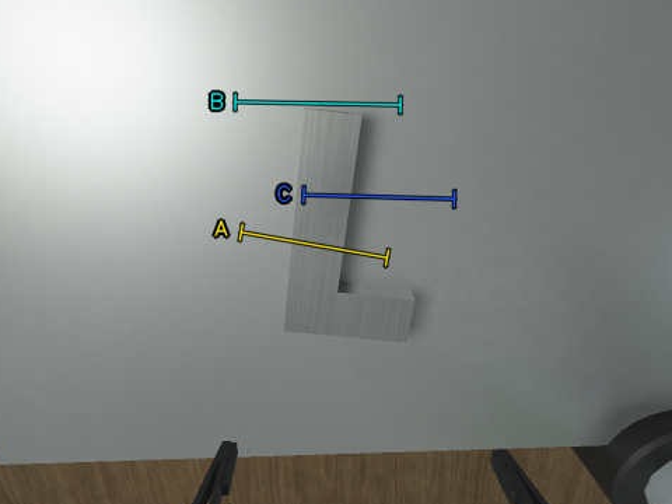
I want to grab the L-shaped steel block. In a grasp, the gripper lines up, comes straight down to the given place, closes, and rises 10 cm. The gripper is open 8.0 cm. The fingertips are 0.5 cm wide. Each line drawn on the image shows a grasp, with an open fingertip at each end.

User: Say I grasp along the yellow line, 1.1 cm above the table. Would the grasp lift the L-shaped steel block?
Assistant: Yes
